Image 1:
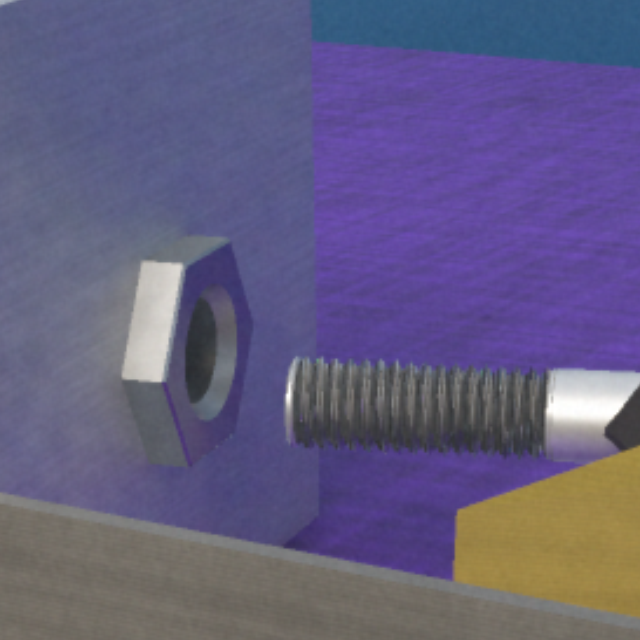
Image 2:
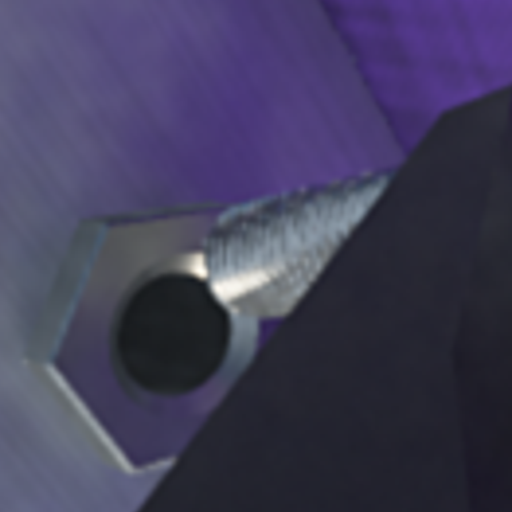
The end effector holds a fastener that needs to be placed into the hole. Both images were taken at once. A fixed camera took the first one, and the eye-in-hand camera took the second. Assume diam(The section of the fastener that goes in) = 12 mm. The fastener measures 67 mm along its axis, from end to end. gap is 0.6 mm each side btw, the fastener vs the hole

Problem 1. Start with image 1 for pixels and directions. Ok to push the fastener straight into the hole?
Not yet. Tilt the fastener's rear end 2 deg down in the image and 10 deg toward the camera, pivoting on its leading end. Move the fastener 5.4 mm up in the image and 7.1 mm toward the camera. Then push it straight in.

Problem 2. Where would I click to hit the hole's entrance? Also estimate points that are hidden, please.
(211, 352)

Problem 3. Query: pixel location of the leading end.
(292, 402)

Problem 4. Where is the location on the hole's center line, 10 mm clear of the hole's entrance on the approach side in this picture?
(286, 358)

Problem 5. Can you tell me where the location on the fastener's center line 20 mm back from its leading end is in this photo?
(449, 409)

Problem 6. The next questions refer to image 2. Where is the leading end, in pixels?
(255, 259)

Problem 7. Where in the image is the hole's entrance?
(186, 336)

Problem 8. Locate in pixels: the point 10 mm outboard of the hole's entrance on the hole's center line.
(238, 347)

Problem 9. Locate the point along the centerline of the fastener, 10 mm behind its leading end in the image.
(304, 252)

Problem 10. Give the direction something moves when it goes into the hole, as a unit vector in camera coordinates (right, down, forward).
[-0.71, -0.05, 0.71]

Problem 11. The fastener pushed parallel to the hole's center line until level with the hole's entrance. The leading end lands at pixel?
(209, 253)

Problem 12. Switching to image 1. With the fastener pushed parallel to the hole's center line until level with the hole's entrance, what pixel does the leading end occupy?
(228, 396)

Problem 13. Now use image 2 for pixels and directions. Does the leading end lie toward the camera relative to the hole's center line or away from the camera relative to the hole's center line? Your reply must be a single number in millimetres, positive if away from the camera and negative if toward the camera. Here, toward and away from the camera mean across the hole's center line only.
0.7

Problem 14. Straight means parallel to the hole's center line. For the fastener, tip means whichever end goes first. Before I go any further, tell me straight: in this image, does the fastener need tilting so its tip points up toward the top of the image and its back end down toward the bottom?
Yes

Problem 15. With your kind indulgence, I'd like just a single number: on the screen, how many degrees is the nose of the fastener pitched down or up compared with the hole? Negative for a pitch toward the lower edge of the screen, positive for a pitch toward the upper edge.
-7°
